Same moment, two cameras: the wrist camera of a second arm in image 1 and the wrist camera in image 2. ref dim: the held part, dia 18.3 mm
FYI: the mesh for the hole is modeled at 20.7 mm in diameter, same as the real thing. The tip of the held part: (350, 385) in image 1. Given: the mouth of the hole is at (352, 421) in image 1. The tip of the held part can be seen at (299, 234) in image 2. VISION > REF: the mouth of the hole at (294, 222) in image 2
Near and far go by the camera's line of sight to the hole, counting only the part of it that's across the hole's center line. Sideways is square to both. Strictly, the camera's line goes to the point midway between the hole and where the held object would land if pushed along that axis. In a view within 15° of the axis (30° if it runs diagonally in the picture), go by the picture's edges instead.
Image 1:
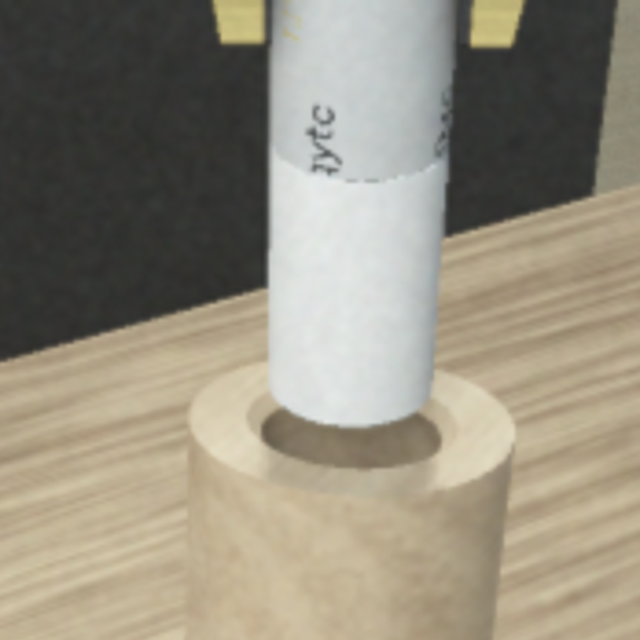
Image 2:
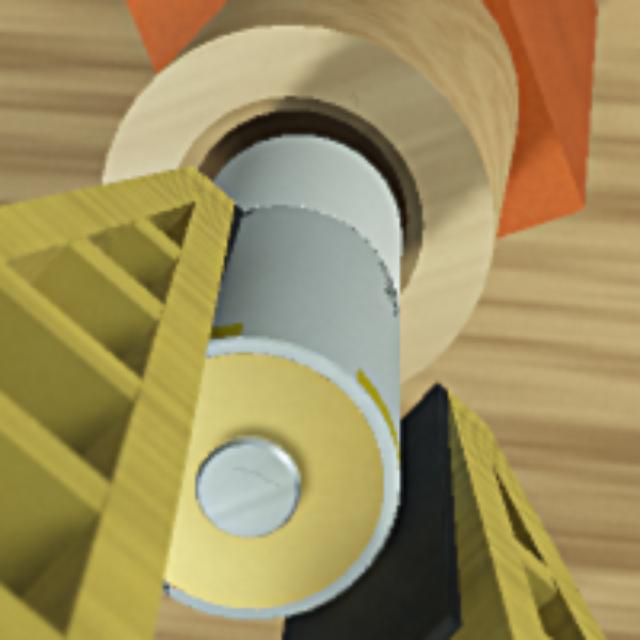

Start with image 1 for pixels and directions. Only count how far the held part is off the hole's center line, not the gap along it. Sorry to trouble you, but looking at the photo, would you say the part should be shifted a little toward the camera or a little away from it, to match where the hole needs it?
away
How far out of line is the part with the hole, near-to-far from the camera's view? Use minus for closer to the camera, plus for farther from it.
-1.2 mm
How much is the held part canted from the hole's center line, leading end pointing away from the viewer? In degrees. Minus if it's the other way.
7
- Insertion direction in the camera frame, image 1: [-0.05, 0.80, 0.59]
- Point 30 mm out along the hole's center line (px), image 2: (238, 332)
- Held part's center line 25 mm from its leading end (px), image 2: (284, 307)
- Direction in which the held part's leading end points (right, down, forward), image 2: [0.05, -0.29, 0.96]
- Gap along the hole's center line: 0.0049 m
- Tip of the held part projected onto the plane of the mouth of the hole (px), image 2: (307, 218)
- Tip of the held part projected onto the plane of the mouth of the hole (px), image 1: (347, 425)
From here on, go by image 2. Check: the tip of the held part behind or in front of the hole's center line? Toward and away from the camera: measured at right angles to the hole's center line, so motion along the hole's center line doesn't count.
In front
